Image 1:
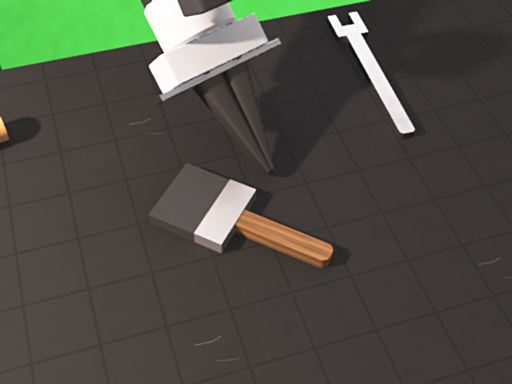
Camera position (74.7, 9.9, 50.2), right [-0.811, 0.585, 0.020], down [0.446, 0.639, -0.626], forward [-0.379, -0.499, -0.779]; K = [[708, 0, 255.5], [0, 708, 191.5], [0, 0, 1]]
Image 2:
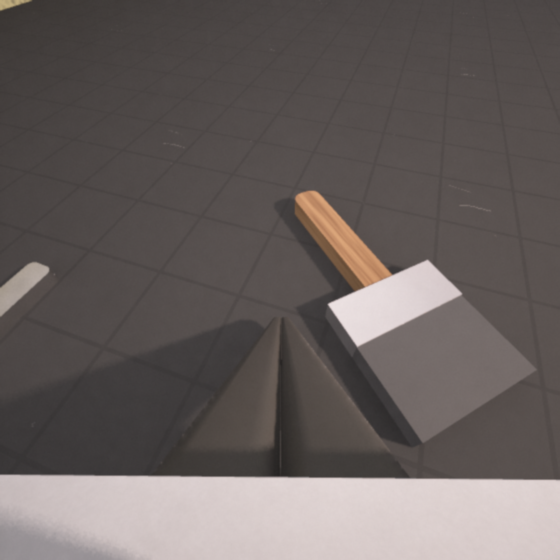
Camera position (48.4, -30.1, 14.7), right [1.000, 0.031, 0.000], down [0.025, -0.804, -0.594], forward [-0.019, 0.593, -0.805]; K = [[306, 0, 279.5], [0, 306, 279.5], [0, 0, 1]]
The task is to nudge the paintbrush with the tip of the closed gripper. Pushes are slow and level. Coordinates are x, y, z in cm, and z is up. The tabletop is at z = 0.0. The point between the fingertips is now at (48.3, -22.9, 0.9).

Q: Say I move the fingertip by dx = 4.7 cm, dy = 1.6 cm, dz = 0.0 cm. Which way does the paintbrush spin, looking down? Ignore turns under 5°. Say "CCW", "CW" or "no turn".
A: no turn

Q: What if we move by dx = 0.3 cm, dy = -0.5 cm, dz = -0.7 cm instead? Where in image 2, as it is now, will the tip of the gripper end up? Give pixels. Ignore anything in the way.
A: (287, 345)
